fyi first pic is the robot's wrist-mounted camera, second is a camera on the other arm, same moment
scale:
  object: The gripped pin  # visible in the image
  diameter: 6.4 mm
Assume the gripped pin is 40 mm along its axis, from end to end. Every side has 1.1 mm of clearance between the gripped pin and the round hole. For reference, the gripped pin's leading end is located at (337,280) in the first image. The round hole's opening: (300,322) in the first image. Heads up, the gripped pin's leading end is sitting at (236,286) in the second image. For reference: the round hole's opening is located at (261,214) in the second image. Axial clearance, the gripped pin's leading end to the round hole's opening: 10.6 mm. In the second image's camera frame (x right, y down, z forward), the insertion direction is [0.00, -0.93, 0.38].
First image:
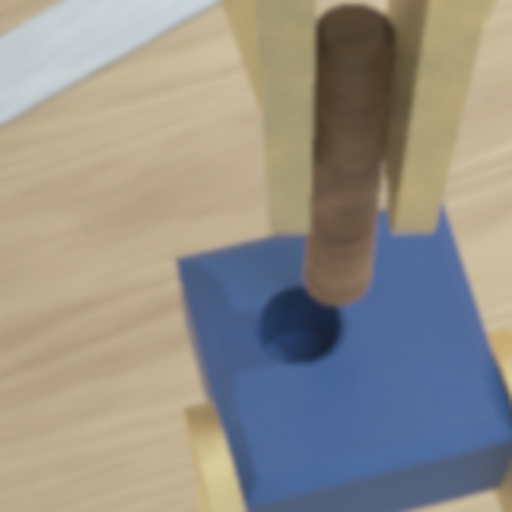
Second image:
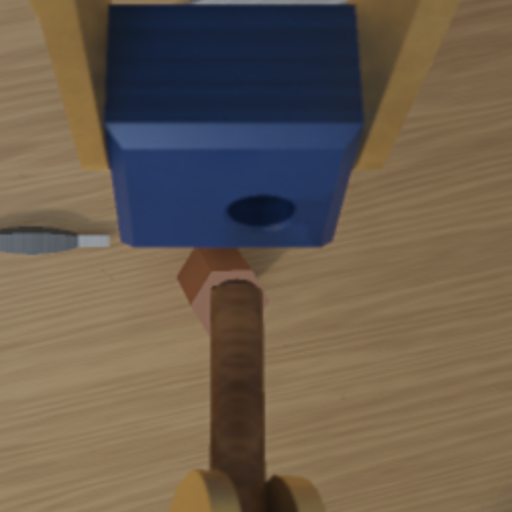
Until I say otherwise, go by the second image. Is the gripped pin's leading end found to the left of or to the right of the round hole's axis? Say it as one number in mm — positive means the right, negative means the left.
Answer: -3.3
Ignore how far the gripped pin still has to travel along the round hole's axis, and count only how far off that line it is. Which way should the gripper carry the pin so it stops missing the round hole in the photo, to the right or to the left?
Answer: It should carry it to the right.
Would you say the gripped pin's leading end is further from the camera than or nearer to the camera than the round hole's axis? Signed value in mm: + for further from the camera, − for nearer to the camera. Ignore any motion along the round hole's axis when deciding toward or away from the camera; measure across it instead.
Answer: -1.4
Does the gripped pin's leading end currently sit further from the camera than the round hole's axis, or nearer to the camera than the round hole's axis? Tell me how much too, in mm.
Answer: 1.4 mm nearer
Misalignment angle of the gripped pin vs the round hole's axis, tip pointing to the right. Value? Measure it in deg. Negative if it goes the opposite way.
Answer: 1
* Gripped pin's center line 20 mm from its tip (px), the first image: (344,173)
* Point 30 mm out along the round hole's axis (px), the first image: (302,179)
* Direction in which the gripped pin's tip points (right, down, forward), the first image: [-0.01, 0.33, 0.94]
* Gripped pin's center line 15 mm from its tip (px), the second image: (237,403)
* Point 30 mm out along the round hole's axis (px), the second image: (267,441)
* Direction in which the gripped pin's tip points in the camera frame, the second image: [0.01, -0.93, 0.36]
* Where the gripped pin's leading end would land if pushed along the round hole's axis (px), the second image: (235,209)
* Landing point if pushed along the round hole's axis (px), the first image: (334,325)
